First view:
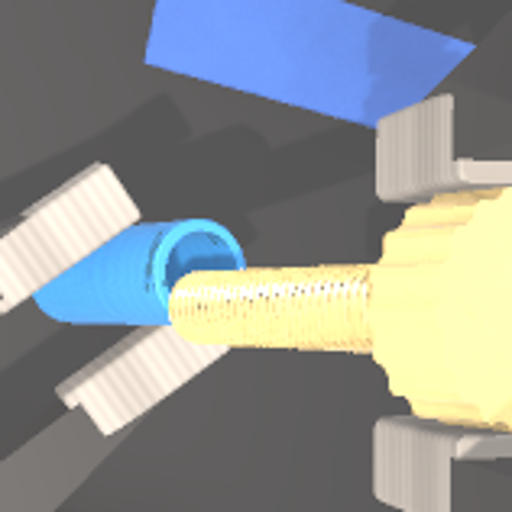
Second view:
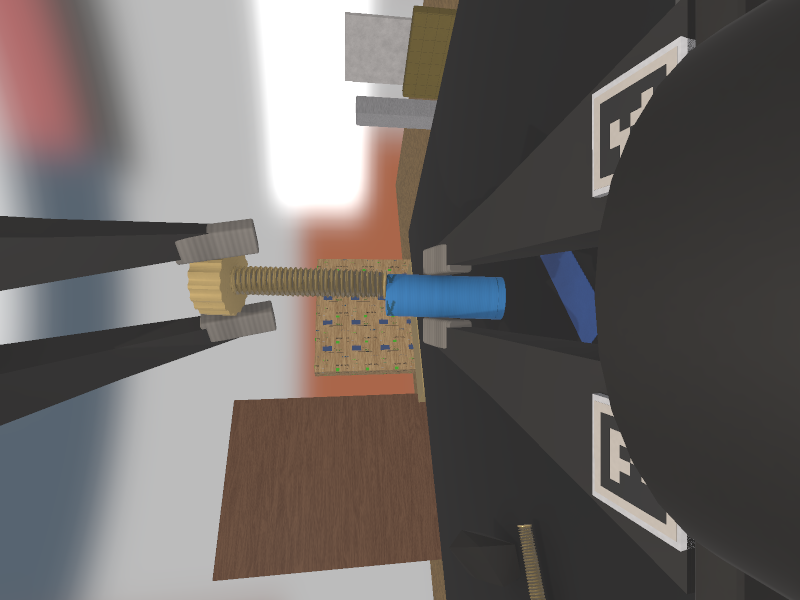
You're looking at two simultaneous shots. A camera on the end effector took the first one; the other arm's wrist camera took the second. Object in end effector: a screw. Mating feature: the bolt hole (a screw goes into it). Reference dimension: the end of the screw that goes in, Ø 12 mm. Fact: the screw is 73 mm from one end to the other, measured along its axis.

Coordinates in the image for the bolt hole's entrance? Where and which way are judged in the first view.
(202, 272)

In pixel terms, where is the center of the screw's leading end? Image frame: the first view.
(198, 307)

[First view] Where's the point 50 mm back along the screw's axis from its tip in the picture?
(401, 308)

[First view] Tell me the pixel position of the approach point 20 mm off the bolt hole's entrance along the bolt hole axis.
(273, 270)

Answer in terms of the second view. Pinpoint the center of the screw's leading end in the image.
(386, 284)

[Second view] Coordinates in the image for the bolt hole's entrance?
(386, 294)

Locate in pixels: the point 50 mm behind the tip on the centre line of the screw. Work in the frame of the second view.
(262, 280)

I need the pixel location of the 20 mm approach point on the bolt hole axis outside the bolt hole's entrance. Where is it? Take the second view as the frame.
(338, 293)

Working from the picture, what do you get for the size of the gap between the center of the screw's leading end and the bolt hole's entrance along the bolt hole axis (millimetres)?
0.2 mm

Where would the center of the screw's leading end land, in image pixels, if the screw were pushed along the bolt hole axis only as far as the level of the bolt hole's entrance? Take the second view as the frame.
(386, 284)

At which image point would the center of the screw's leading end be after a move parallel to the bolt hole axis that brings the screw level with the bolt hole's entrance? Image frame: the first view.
(198, 307)

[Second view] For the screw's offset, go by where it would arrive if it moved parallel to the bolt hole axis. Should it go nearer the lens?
No

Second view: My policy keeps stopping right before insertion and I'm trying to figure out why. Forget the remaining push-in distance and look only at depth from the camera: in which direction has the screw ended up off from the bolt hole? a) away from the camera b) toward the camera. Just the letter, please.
b

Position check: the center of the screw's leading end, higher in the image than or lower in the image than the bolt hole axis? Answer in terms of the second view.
Higher

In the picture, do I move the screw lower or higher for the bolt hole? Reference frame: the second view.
Move it lower in the picture.
